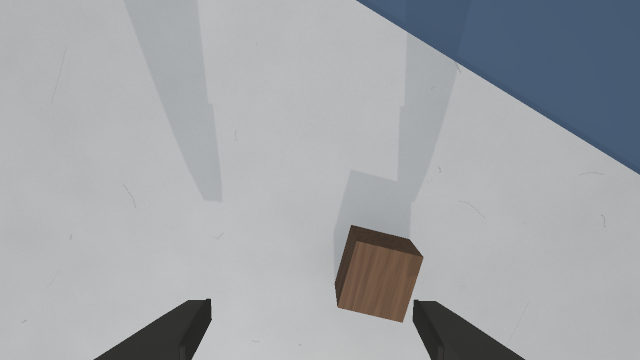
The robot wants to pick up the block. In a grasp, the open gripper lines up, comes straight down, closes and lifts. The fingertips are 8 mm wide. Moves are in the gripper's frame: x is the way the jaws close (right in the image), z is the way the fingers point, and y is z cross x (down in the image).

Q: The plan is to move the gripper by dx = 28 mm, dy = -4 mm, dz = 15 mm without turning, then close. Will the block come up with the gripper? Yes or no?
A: Yes

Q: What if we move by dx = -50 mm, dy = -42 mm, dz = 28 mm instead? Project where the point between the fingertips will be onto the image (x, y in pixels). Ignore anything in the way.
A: [180, 167]

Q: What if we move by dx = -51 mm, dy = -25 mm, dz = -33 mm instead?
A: [81, 281]

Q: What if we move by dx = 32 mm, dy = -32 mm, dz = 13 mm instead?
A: [405, 205]

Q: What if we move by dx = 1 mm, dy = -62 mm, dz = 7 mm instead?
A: [319, 114]

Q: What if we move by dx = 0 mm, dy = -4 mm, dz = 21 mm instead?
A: [313, 272]
